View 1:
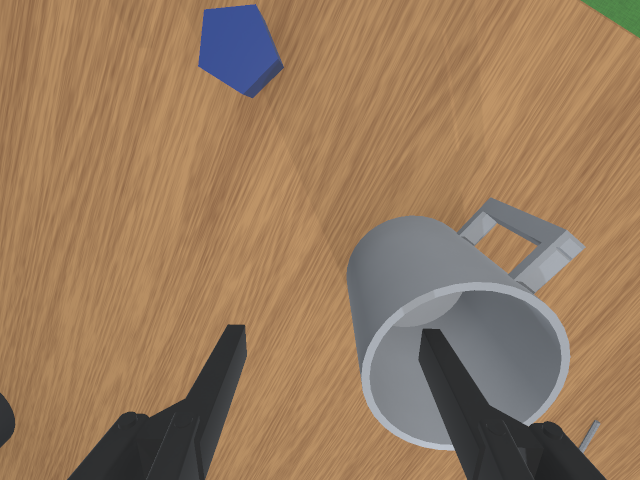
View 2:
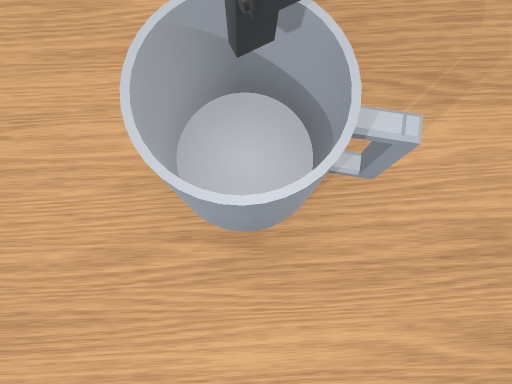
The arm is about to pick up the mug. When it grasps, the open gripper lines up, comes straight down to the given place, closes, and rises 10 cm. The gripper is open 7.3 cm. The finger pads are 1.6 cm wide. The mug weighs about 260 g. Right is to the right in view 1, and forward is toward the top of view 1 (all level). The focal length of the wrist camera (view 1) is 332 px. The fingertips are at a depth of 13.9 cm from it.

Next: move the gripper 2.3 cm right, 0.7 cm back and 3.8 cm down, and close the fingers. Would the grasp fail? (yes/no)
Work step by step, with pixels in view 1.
Open fingertips: (306, 308) and (443, 311)
Their height above the table: 5.8 cm
Way in: clear.
The fingers overlap it by 4.1 cm from their tips.
Width at the pads: 0.5 cm
Once gripped, the pads press on it head-on.
Weight: about 260 g
Center of mass: (432, 298), 4.4 cm horizontally from the middle of where it's gripped
The pads can hold that.
Answer: no

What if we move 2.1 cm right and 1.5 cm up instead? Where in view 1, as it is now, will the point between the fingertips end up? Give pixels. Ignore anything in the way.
(389, 368)

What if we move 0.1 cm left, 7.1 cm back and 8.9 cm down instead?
(326, 350)

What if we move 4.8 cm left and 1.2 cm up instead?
(210, 362)

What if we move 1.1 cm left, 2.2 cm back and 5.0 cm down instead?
(312, 322)
